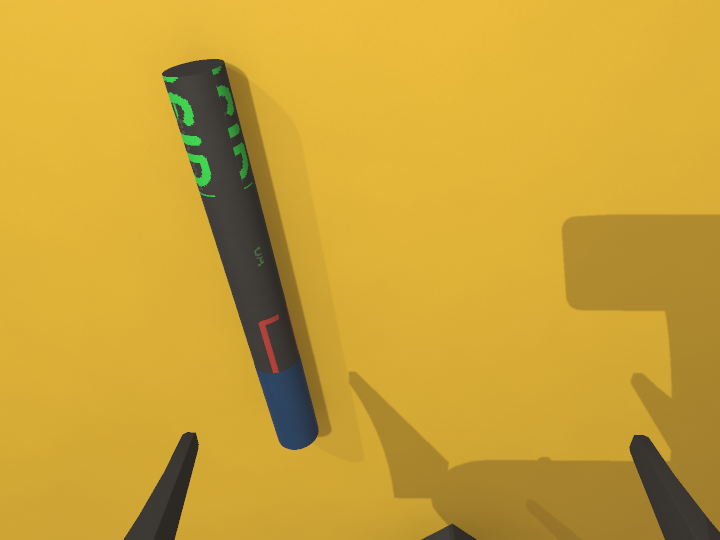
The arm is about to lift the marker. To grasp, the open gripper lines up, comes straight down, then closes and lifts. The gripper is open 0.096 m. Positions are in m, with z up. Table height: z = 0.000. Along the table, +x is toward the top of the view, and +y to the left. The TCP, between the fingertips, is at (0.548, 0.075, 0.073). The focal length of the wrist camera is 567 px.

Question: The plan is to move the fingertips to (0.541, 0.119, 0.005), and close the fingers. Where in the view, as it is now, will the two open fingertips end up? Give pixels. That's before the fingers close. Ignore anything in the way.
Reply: (119, 285) and (410, 286)

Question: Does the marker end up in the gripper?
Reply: Yes

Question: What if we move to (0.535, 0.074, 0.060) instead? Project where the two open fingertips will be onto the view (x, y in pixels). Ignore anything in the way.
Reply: (220, 433) and (600, 436)

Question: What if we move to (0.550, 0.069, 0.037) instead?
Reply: (250, 328) and (602, 329)

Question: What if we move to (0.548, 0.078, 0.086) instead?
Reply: (164, 488) and (637, 491)

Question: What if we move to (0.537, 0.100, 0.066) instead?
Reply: (108, 441) and (502, 444)

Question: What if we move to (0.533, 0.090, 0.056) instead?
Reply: (168, 423) and (534, 425)

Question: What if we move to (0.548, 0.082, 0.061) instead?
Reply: (181, 397) and (582, 399)

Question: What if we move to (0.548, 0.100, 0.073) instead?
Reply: (85, 437) and (517, 440)
